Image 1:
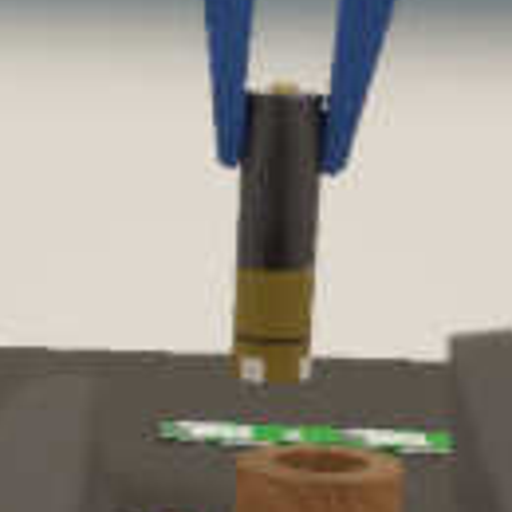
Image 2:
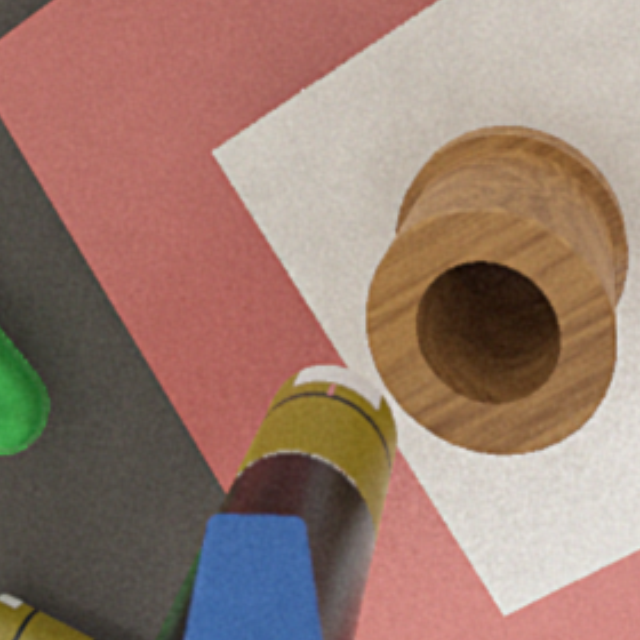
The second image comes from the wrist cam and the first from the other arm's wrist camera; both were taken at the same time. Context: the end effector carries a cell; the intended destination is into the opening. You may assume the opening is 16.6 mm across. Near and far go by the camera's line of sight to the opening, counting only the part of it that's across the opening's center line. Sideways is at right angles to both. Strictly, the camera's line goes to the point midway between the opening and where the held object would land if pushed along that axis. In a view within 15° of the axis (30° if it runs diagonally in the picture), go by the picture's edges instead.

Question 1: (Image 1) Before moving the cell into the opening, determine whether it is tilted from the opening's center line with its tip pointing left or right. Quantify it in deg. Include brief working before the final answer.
Tip at [269, 375]
50 mm back along its center line: [284, 91]
If it were straight, that would be at [282, 90]
The difference has a component of 2.9 px right
At about 5.81 px/mm, that's 2.9 / 5.81 = 0.5 mm
Its tail end leans asin(0.5 / 50) = 1° that way, so its tip points left
Answer: Left, 1°
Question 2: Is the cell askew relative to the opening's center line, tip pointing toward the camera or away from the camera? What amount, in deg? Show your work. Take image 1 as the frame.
If it were straight, the cell would be seen about 80° from end-on
It's seen about 76° from end-on
Its tail end leans 80 - 76 = 4° toward the camera, so its tip points away from the camera
Answer: Away, 4°
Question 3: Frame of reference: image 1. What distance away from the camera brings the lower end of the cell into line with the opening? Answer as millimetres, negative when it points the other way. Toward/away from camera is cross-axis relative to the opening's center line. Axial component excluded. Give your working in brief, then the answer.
Image 1: tip at [269, 375], opening at [320, 461]
Image 2: tip at [332, 429], opening at [487, 332]
Let g be the gap along the axis, d the offset away from image 1's camera, and s the offset to the right in image 1
s ≈ -9.7 mm
In image 1 it looks 15.0 mm out along the axis: 0.97 g + 0.22 d = 15.0
In image 2 it looks -13.2 mm across the axis (right is positive): -0.99 d - 0.12 s = -13.2
Solving: g = 12.2 mm, d = 14.5 mm
Answer: -14.5
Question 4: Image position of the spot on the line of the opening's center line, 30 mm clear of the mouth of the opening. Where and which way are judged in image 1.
[329, 288]
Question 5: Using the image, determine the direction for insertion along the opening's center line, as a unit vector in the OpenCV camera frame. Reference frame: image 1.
[-0.04, 0.97, 0.23]
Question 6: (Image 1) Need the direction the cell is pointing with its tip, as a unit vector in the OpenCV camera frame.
[-0.04, 0.95, 0.30]
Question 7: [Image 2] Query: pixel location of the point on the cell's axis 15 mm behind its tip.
[307, 500]
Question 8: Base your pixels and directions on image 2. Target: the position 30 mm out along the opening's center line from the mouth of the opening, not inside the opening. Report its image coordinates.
[455, 454]
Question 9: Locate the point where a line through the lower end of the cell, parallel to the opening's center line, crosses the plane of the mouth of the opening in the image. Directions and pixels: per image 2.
[355, 383]
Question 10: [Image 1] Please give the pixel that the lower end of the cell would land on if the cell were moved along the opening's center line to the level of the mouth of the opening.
[267, 441]
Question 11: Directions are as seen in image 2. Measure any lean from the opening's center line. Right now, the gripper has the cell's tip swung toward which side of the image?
Left
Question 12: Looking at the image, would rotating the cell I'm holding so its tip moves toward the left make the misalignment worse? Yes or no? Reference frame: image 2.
Yes
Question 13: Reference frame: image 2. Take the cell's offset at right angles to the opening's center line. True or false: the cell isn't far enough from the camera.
False
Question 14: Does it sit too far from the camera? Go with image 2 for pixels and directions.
Yes.
